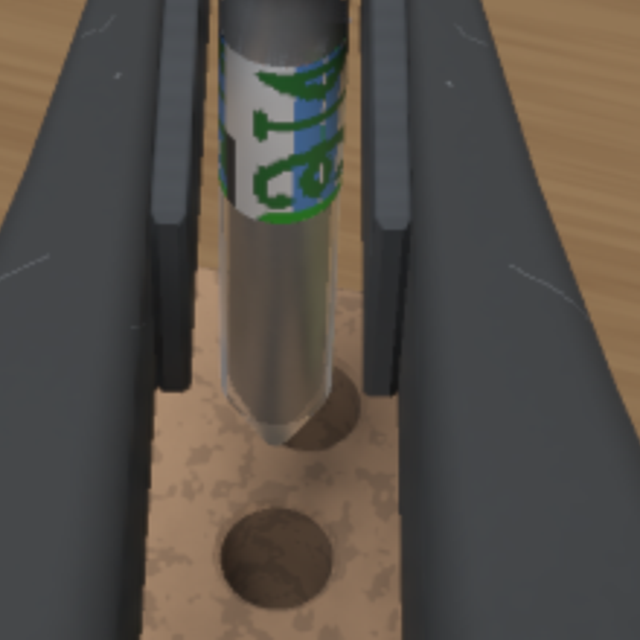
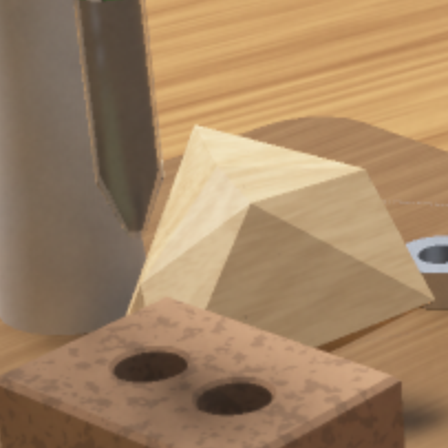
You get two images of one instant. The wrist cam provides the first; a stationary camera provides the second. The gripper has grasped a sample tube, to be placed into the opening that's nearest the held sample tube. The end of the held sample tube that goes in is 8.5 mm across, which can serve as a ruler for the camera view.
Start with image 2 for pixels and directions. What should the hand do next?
It's lined up and straight, so guide it straight in.
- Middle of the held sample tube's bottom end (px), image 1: (274, 434)
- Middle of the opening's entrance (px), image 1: (276, 554)
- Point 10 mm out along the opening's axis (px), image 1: (278, 487)
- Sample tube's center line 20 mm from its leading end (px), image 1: (278, 277)
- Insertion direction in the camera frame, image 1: [-0.01, 0.74, 0.67]
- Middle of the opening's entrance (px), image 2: (149, 363)
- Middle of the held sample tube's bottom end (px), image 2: (136, 235)
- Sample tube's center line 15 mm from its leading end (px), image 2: (123, 121)
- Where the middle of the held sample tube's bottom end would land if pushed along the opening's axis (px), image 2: (150, 362)
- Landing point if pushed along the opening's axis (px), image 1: (272, 555)
